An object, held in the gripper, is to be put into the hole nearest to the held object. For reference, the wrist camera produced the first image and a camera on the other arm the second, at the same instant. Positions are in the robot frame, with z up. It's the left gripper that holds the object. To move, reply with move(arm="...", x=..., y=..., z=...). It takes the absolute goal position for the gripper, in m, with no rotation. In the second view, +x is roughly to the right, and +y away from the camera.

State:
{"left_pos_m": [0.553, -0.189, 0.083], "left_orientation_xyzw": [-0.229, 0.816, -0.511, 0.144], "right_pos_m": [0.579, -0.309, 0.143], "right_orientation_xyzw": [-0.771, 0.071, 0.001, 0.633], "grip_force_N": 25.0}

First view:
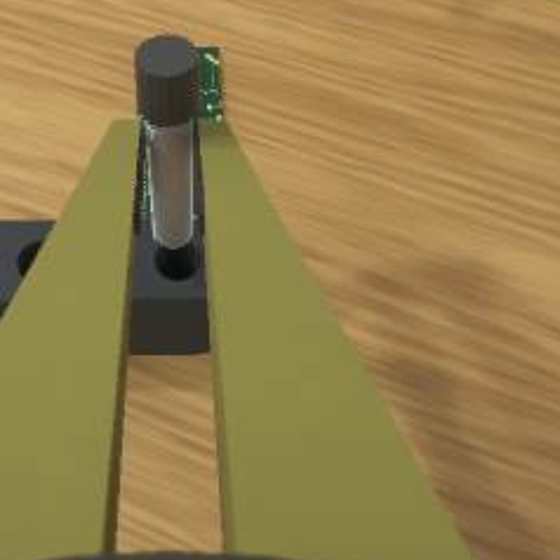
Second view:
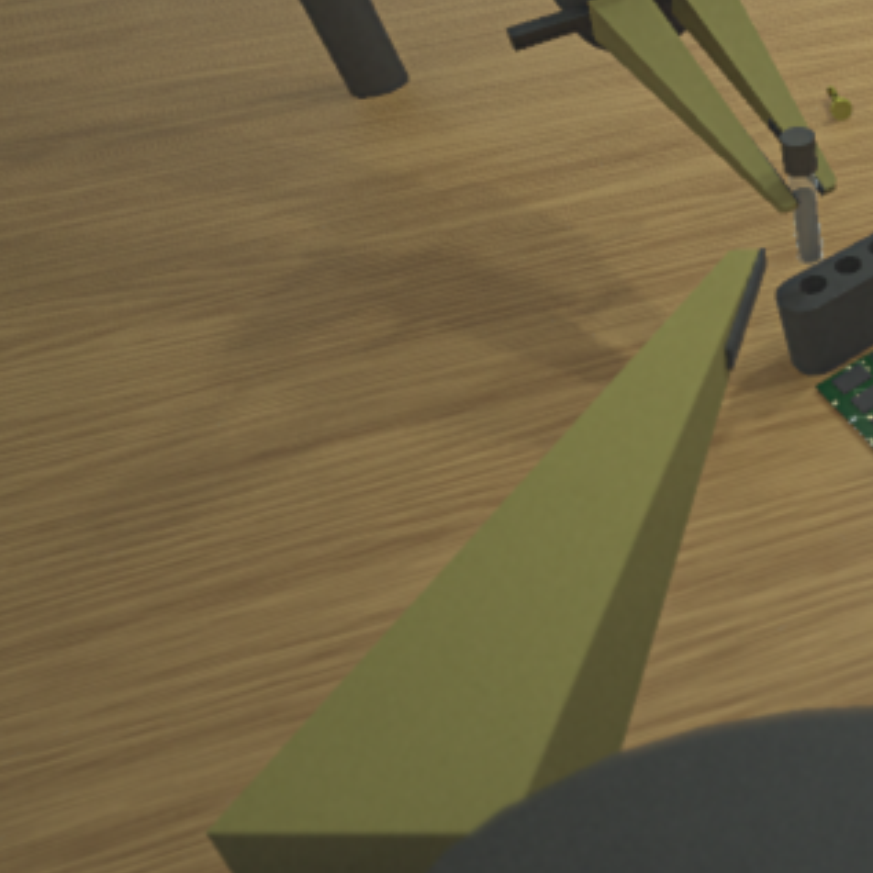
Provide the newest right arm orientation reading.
[-0.771, 0.071, 0.001, 0.633]
